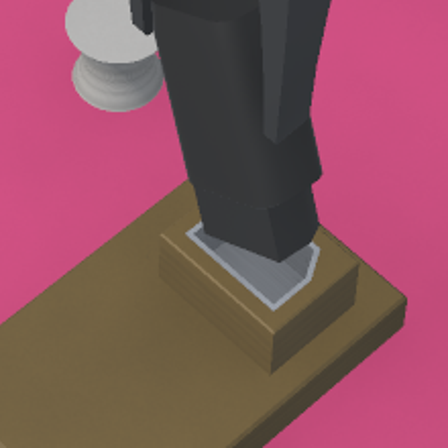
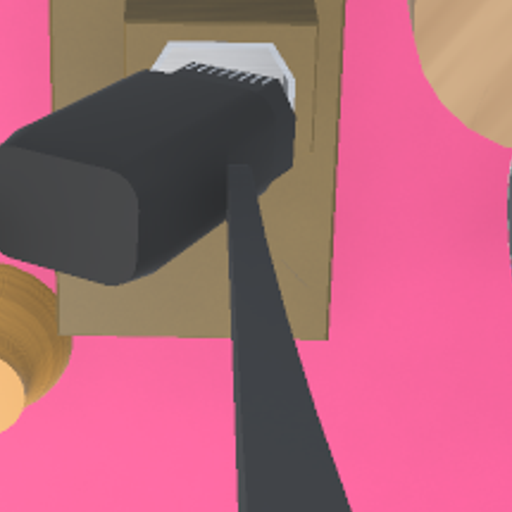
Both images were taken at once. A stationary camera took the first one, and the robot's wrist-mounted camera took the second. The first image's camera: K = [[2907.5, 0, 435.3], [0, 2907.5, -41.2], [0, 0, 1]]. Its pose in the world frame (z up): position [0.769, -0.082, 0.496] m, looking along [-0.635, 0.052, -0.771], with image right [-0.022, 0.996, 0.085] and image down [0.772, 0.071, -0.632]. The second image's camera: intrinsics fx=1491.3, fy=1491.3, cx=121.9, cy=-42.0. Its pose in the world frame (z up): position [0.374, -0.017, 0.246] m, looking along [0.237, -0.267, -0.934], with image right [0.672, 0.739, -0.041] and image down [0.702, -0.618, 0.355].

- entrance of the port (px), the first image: (259, 247)
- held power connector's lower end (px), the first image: (267, 232)
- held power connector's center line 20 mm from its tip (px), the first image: (247, 141)
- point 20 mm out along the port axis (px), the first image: (263, 188)
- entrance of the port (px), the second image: (219, 88)
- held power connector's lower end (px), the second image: (233, 111)
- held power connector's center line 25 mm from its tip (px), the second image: (156, 157)
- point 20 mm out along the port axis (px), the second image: (222, 147)
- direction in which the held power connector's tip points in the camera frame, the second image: [0.50, -0.17, 0.85]
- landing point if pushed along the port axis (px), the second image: (232, 90)
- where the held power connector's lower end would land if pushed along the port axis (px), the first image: (266, 254)

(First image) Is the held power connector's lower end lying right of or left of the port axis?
right

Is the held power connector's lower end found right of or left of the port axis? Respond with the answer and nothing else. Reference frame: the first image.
right

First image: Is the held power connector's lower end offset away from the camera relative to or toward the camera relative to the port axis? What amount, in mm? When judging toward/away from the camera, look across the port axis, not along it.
toward, 1.5 mm

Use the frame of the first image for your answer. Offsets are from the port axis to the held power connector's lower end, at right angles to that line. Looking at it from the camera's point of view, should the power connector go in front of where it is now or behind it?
behind

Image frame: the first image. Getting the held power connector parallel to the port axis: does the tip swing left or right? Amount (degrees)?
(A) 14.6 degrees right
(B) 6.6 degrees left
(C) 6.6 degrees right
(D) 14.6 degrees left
D

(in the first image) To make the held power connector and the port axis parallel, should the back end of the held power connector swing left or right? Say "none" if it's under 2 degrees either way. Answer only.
right

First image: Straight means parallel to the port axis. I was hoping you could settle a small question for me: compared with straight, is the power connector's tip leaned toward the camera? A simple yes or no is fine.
Yes

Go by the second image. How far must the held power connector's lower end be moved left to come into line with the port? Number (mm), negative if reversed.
2.0

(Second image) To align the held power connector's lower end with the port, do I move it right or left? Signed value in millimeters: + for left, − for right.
2.0

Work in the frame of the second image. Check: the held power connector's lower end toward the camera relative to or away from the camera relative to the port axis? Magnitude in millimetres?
away, 0.4 mm

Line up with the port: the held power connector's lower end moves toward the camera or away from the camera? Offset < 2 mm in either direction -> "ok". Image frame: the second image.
ok

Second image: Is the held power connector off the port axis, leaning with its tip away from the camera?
yes

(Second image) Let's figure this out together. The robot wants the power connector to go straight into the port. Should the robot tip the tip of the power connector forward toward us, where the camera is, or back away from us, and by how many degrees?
Forward toward us, 11.2 degrees.
